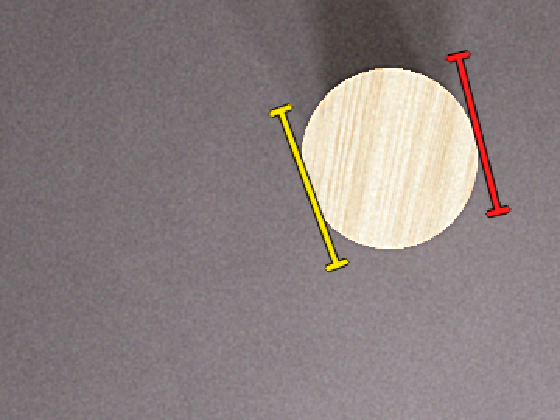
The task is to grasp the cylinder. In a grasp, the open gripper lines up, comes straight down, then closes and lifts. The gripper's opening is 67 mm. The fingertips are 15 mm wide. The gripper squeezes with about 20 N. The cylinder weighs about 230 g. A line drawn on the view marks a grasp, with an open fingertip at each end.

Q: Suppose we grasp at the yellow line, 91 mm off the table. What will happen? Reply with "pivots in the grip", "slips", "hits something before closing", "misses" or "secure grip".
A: slips
